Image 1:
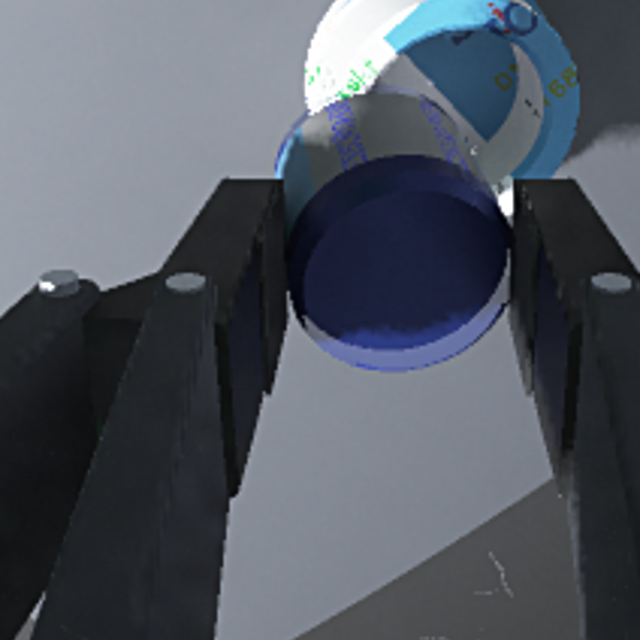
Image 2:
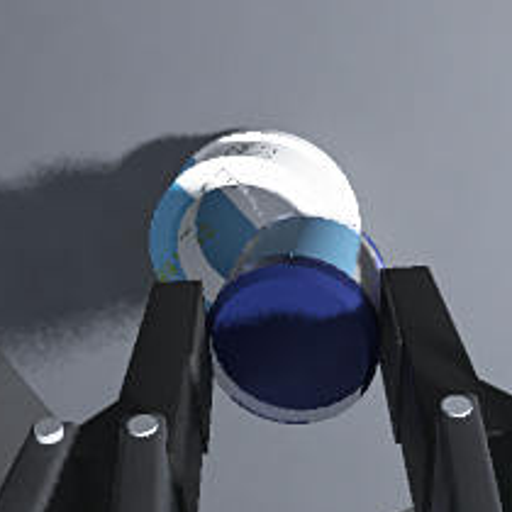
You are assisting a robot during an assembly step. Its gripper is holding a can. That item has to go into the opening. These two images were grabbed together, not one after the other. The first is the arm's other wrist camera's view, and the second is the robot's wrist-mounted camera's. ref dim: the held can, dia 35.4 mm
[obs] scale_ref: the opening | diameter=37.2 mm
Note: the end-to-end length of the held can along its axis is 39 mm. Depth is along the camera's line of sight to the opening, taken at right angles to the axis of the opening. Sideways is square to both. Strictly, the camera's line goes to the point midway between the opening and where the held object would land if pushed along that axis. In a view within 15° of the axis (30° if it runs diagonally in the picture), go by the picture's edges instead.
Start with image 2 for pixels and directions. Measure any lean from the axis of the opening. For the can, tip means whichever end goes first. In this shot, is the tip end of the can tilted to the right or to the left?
It's tilted to the left.
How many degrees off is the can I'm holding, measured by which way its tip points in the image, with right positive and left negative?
-2.3°
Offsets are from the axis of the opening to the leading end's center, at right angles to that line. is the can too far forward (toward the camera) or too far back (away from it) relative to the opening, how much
too far forward, 12.0 mm
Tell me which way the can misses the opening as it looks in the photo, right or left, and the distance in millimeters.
Right, 18.5 millimeters
